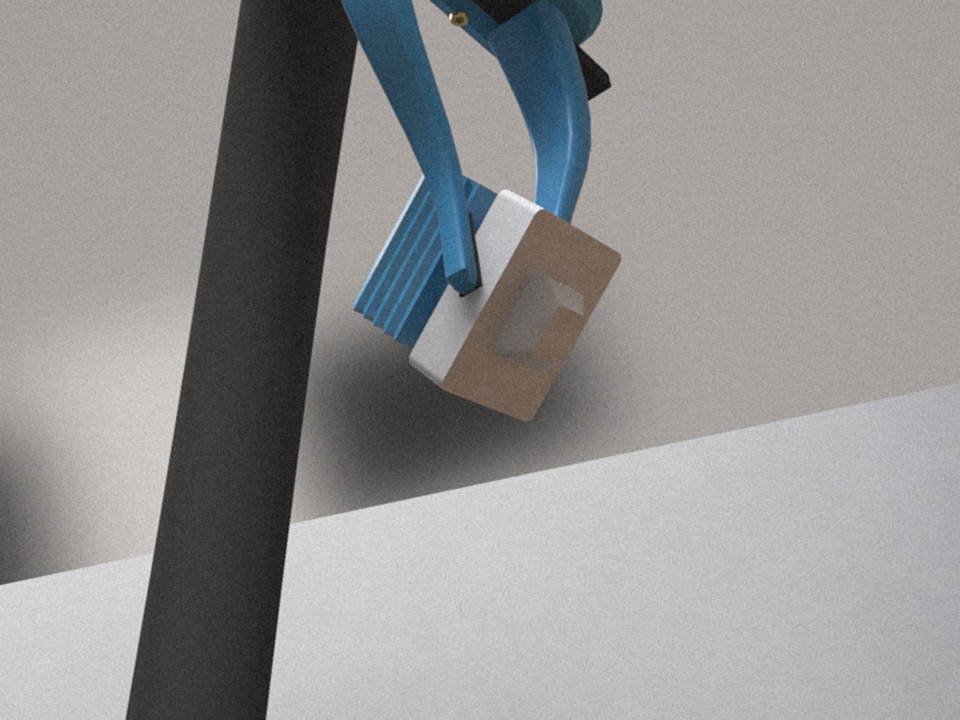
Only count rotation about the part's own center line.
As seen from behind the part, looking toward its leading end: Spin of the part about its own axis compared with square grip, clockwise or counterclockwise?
Clockwise

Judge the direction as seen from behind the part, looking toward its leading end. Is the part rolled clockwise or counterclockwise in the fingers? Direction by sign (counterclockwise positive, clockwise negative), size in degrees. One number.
-5
